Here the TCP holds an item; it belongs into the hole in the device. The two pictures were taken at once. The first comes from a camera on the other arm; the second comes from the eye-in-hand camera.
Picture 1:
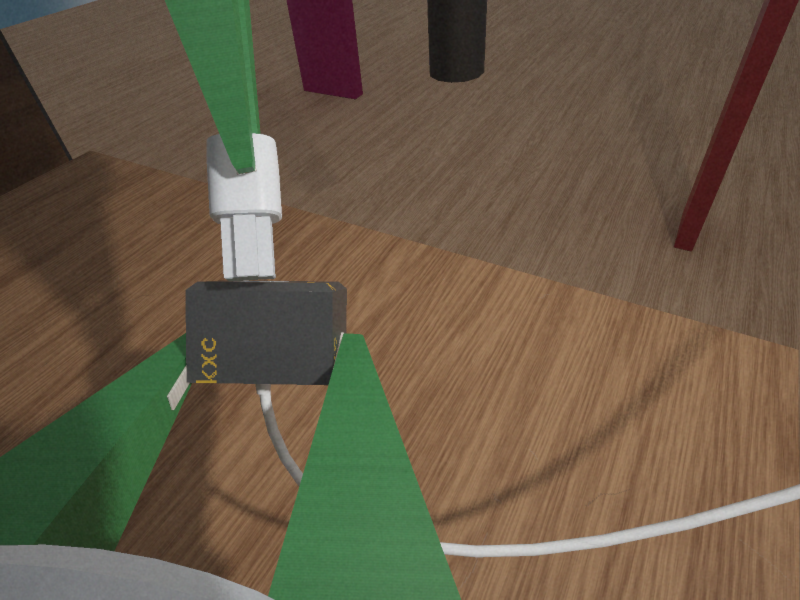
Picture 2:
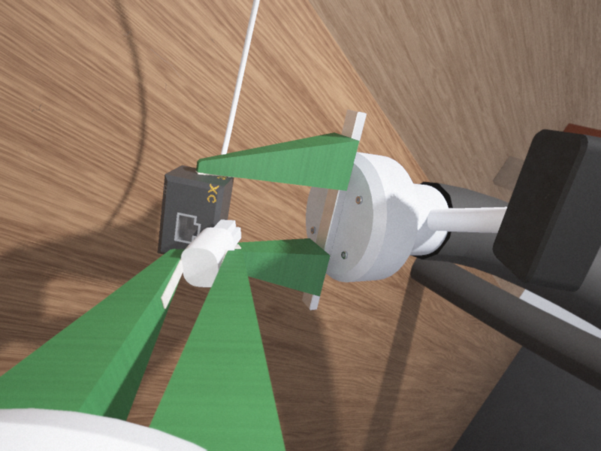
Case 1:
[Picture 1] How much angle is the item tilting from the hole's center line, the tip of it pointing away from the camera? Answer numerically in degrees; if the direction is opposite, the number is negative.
-7.8
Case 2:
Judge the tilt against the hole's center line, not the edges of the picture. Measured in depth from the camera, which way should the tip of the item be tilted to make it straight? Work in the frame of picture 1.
Away from the camera
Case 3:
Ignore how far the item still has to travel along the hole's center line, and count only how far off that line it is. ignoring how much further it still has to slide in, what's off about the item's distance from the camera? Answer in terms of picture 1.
it's too close
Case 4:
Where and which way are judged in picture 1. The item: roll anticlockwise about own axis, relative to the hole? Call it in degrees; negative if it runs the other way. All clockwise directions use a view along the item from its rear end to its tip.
11.6
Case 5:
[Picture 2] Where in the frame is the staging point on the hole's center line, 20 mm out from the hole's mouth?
(170, 244)
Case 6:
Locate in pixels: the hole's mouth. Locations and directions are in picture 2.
(185, 228)
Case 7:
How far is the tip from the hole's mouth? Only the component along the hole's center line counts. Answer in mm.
1.1 mm
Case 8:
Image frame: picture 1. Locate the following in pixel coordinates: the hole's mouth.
(262, 281)
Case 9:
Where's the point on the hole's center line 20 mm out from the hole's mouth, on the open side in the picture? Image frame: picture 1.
(262, 211)
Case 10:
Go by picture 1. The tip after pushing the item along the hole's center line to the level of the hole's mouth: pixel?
(250, 283)
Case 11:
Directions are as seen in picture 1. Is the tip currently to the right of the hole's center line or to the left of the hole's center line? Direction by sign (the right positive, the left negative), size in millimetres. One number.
-3.2
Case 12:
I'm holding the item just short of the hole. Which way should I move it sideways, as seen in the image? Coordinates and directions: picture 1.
Right.
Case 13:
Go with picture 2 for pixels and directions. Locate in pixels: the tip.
(229, 231)
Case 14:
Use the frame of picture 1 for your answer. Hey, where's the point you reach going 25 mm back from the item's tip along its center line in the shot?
(244, 180)
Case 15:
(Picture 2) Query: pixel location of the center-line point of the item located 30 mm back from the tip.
(204, 262)
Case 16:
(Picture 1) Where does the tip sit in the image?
(250, 278)
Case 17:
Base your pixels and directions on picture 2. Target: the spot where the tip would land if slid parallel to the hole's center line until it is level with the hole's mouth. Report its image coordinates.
(229, 231)
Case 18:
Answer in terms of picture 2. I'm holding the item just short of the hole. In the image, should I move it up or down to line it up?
up
